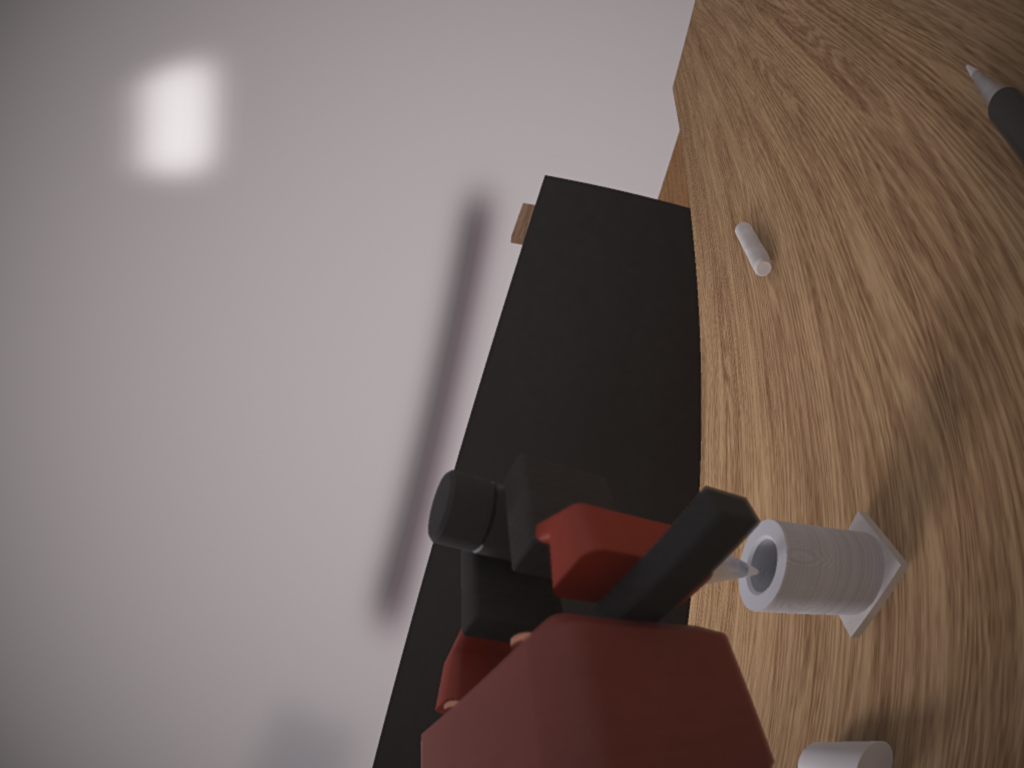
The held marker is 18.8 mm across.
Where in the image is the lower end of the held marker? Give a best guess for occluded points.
(756, 571)
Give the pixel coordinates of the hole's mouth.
(760, 565)
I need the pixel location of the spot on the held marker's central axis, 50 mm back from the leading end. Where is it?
(654, 555)
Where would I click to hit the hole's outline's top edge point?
(765, 538)
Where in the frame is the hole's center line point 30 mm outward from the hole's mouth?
(690, 556)
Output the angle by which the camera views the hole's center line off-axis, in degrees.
59°
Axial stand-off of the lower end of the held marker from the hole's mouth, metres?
0.004 m
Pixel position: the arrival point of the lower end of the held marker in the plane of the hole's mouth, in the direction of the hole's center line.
(765, 572)
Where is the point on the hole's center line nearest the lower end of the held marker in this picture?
(752, 564)
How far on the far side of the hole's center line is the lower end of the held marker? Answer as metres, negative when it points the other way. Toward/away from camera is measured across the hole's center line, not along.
-0.004
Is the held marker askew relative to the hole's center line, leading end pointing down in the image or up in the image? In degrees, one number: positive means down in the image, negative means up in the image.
1
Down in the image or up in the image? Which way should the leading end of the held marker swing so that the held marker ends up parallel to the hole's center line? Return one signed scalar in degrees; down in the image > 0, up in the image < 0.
-1
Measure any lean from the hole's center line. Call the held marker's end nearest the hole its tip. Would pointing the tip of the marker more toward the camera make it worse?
No
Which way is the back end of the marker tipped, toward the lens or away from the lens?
Toward the lens
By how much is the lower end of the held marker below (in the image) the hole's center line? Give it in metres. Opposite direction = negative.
0.003
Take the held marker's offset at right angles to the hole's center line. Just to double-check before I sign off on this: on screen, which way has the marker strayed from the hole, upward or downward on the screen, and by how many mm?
Downward, 3 mm
